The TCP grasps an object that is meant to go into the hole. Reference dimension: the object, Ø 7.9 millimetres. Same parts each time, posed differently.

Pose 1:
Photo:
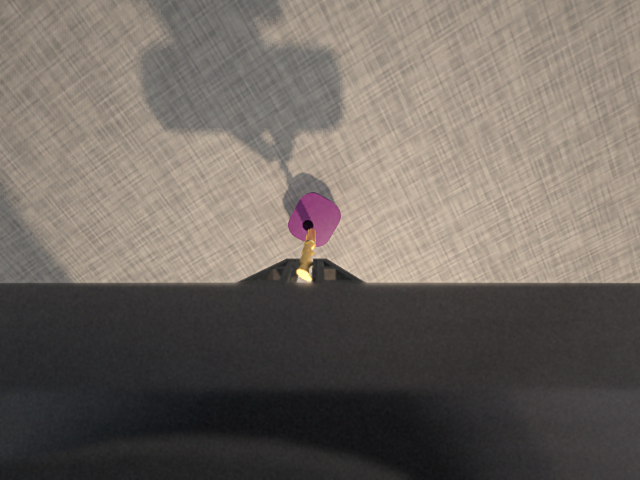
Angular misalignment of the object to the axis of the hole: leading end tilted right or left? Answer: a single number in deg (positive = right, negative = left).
0
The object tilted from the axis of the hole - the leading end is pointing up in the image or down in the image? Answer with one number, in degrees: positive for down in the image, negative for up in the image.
0
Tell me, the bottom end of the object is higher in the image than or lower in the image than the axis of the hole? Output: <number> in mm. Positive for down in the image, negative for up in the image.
5
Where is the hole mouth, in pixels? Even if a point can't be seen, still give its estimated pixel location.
[307, 225]

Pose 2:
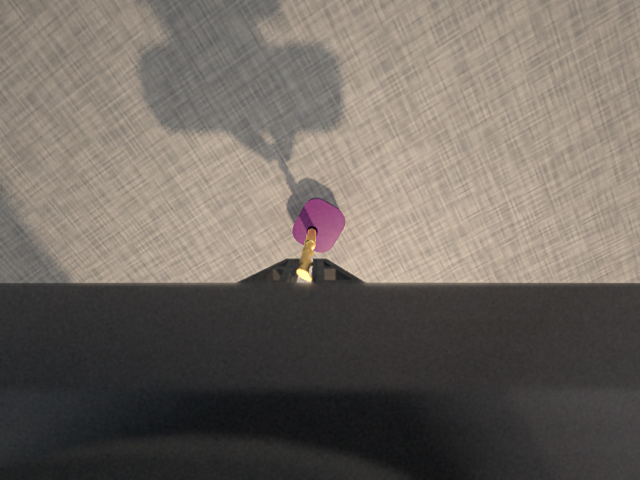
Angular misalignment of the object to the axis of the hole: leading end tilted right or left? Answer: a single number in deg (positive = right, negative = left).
0
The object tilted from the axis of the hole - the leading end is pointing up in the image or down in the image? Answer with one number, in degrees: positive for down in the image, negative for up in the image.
0
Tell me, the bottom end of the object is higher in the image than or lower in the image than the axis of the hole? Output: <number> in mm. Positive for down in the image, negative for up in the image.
0
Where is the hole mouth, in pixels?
[312, 231]

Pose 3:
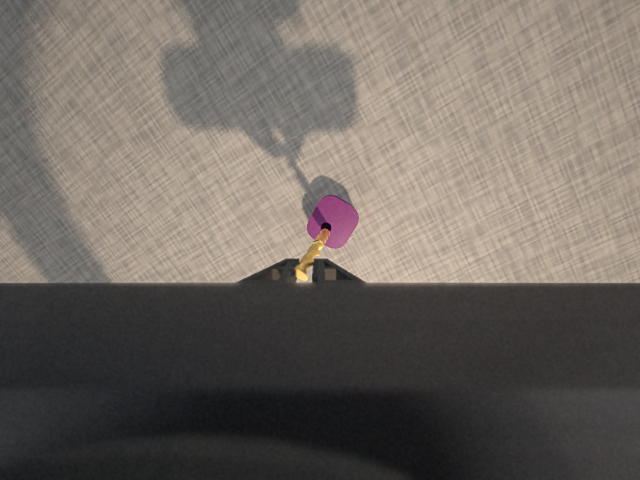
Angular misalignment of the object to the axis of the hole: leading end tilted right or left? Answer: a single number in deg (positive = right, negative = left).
4
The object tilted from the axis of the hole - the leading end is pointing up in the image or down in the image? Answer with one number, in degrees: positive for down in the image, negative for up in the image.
0
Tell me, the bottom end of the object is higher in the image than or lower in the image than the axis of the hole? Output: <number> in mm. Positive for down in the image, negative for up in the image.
2
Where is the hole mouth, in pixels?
[325, 227]

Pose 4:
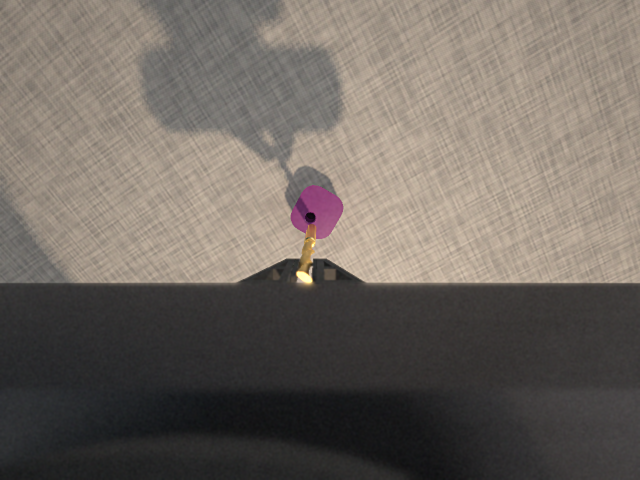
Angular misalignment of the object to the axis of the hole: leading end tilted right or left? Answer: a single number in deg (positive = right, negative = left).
0
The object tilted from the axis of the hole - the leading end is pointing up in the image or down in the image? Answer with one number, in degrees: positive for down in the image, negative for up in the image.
-3
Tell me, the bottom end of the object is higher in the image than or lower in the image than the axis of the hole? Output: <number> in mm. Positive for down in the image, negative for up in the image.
8
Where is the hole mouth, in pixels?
[310, 217]
